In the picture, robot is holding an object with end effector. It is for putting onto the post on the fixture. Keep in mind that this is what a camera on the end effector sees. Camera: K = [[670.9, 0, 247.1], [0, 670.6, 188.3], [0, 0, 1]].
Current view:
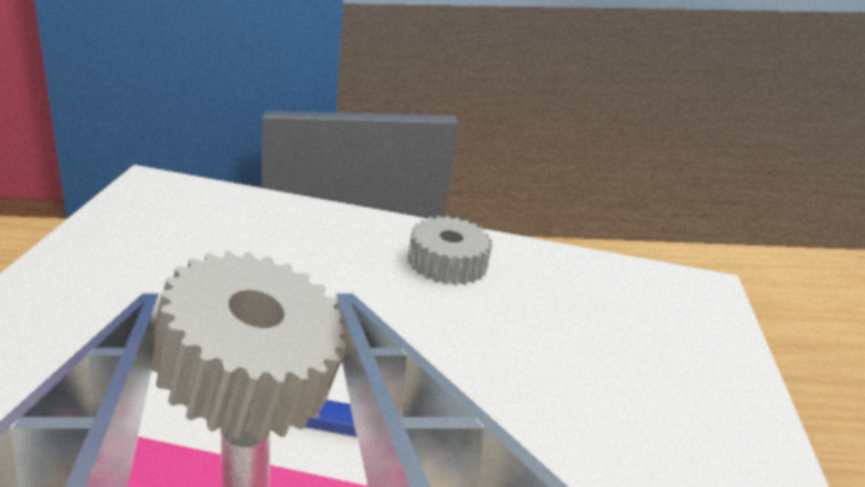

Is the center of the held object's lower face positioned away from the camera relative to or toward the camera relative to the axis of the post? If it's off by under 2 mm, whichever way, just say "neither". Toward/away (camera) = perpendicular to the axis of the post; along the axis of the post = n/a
neither

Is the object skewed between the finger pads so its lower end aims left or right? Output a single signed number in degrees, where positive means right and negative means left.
-13

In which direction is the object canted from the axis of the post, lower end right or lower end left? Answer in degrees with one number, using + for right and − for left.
-13

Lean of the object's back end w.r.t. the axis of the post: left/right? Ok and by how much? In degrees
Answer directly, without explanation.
Right, 13°
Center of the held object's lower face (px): (239, 365)
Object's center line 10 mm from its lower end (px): (252, 322)
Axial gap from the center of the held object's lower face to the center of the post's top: 14.8 mm
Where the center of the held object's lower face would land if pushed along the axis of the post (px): (240, 425)
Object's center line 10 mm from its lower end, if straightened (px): (239, 320)
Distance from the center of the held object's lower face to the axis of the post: 1.1 mm
